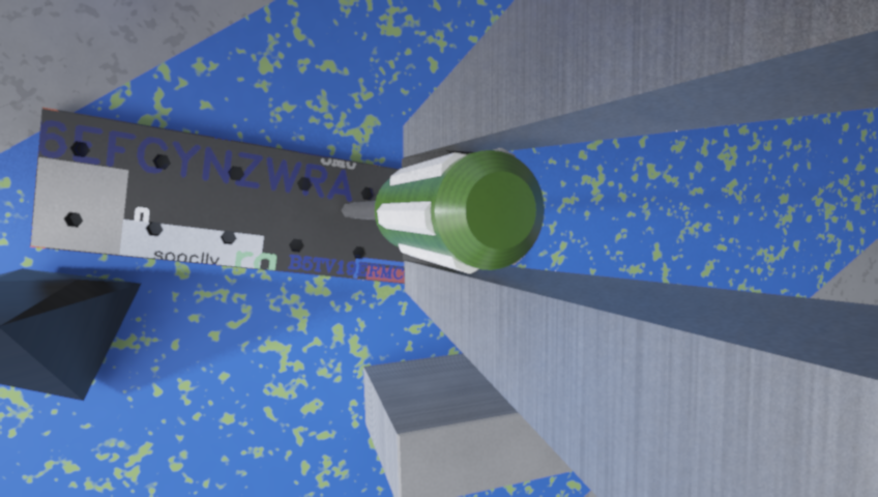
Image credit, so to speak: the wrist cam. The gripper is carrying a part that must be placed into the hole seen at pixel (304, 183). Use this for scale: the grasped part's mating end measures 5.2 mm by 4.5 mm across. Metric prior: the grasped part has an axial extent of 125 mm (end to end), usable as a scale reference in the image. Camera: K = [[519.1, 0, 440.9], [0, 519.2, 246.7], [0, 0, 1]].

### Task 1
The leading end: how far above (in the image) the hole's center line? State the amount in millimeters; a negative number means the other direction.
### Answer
-9.3
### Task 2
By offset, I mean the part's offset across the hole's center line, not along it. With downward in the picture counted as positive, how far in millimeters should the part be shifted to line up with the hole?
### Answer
-9.3 mm
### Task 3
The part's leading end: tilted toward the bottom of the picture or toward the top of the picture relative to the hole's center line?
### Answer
down
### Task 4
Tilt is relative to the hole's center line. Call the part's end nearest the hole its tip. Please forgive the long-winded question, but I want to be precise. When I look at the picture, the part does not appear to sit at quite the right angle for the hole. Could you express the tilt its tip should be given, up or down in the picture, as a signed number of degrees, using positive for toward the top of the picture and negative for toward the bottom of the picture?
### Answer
+3.6°
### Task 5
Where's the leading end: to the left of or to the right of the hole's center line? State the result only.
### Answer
right
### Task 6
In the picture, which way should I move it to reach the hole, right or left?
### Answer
left
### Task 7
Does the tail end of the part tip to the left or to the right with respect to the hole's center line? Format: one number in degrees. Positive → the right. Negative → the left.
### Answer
0.8
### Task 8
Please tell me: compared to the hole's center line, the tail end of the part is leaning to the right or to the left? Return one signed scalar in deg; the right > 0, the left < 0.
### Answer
0.8
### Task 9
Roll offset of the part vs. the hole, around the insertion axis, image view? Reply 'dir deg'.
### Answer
ccw 8.4
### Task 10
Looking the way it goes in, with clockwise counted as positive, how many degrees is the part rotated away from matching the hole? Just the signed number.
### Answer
-8.4
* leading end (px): (348, 210)
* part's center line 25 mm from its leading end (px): (361, 210)
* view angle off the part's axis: 8.9 deg
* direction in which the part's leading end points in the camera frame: [-0.33, -0.07, 0.94]
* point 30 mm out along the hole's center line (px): (311, 185)
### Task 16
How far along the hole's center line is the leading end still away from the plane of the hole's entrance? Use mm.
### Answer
Hard to tell from nearly end-on: probably 0 to 18 mm. A look from the side would settle it.
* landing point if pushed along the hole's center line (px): (346, 209)
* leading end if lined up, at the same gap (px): (305, 184)
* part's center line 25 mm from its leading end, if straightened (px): (360, 215)
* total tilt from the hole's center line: 3.7 deg
